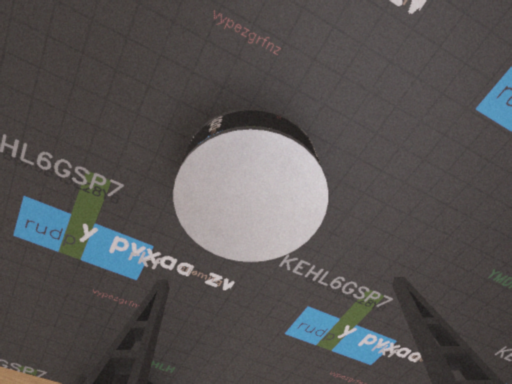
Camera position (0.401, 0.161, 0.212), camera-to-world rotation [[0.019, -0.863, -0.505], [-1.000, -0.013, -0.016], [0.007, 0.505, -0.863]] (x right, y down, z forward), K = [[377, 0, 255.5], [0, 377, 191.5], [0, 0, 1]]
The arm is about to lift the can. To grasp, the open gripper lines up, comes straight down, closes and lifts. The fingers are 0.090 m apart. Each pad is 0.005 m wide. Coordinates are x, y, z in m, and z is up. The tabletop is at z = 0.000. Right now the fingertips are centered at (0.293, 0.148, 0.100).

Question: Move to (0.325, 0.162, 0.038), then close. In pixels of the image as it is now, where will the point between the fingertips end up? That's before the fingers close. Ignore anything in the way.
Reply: (248, 146)

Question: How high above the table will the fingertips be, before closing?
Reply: 0.038 m

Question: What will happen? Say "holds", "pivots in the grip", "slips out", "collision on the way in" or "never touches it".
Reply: never touches it

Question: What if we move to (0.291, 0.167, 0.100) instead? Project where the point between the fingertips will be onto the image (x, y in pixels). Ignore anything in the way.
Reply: (234, 287)

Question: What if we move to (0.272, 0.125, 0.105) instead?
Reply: (335, 329)

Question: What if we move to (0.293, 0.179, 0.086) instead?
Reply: (206, 259)

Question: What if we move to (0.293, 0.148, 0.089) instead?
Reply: (279, 265)

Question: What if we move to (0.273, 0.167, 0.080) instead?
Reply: (236, 283)

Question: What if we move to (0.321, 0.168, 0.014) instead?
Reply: (238, 137)

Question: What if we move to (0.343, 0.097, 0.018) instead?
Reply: (374, 101)

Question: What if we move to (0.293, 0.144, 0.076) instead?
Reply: (288, 245)
